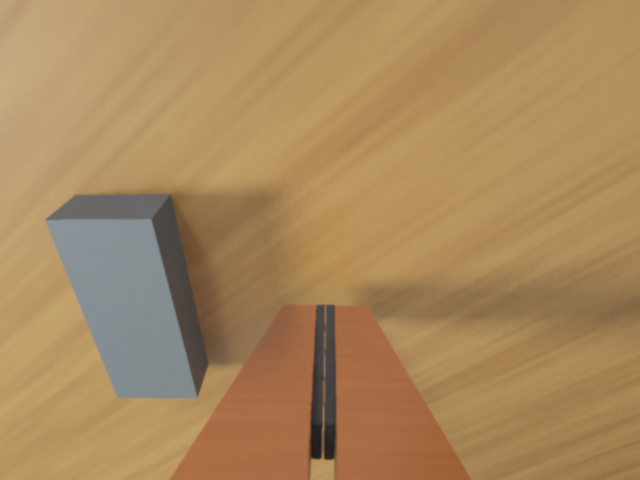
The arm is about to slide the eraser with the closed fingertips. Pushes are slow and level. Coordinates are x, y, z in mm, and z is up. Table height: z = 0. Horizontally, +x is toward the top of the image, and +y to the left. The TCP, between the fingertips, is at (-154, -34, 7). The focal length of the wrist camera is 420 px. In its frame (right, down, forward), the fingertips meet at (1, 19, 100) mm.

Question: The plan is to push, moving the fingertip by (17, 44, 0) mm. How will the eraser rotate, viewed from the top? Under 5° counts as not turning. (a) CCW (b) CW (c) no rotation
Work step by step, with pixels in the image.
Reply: The push goes from (325, 321) to (123, 257).
In the image, it goes mostly left.
The center of mass is at (141, 305).
The push's line passes above the center of mass.
Pushing left, above the center of mass, turns it counterclockwise.
Answer: a
